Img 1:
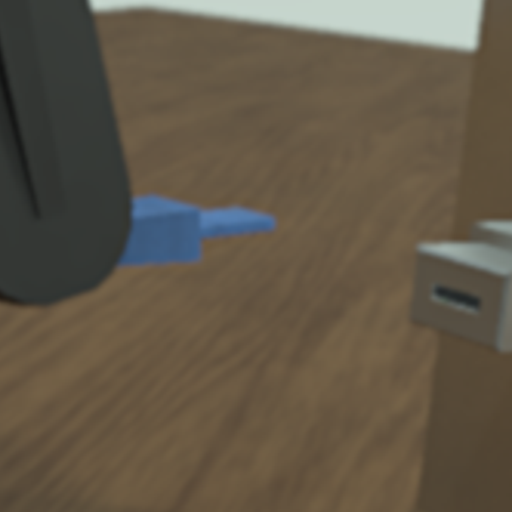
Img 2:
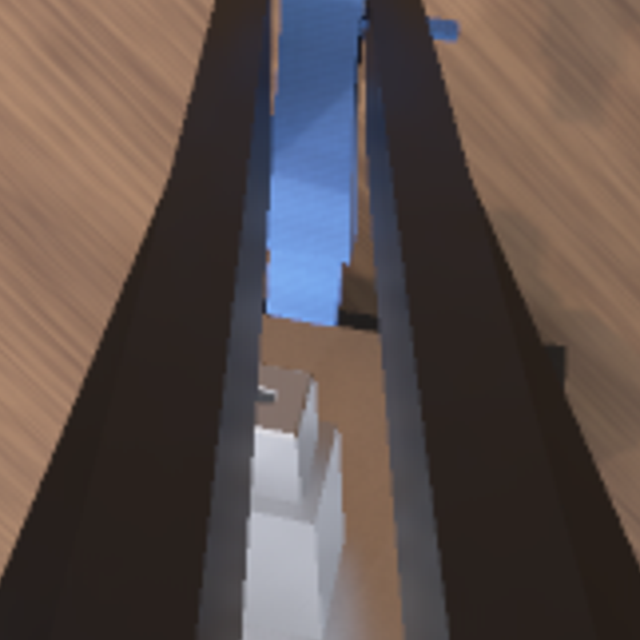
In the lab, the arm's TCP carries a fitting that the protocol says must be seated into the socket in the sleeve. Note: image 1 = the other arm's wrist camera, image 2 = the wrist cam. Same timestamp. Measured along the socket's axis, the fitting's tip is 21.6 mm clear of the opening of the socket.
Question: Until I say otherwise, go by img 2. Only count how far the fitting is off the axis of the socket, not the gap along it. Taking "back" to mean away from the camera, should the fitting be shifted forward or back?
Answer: back
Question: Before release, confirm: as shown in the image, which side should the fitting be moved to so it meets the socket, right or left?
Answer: Left
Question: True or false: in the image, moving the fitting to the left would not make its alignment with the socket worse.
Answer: True
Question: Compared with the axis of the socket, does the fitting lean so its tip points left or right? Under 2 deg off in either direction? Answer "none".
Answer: Left
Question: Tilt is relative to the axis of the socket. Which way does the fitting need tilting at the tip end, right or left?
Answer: Right
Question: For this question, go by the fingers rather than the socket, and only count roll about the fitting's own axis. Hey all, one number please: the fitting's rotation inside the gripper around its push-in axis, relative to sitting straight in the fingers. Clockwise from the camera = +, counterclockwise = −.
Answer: 10°
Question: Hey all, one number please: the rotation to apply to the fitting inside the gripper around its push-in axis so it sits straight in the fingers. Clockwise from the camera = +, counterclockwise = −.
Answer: -10°
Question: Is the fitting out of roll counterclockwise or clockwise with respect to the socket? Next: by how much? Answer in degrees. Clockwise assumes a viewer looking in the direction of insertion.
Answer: 3 deg counterclockwise
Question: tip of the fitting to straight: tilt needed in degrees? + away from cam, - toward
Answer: +4°
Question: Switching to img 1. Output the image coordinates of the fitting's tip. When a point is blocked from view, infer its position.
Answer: (255, 218)
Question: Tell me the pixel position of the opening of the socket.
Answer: (455, 297)
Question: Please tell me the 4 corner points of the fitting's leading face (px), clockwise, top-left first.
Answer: (237, 207), (274, 217), (274, 230), (237, 219)
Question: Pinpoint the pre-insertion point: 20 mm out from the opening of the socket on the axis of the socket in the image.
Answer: (318, 305)
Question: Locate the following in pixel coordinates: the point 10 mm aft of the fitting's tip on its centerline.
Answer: (173, 228)
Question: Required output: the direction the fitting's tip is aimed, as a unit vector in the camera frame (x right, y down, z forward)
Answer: [0.76, -0.11, 0.64]
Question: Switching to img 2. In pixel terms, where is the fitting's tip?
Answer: (301, 316)
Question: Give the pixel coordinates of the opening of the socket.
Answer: (243, 392)
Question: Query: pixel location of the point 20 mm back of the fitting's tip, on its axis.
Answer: (313, 146)
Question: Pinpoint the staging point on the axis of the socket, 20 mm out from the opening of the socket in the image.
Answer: (230, 259)
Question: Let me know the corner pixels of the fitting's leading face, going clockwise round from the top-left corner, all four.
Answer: (268, 304), (337, 318), (335, 327), (266, 314)
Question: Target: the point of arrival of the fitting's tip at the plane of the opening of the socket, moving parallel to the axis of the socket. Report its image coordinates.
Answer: (311, 465)
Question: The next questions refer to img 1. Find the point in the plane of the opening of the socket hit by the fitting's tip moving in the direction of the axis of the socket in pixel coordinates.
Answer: (404, 216)
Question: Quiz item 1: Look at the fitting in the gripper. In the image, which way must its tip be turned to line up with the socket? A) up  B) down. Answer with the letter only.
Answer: B
